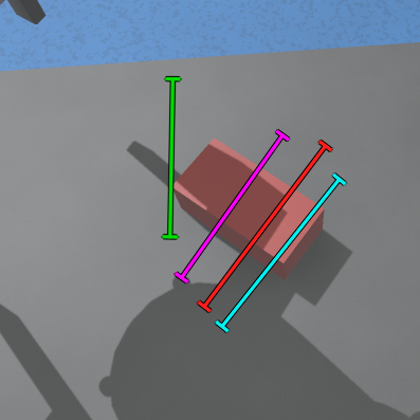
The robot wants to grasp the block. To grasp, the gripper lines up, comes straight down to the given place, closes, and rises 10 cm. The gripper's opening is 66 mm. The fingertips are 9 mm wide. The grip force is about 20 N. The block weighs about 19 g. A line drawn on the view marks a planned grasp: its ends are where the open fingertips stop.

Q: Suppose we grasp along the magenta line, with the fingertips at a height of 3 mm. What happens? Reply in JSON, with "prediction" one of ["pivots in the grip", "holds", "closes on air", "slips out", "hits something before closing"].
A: {"prediction": "holds"}
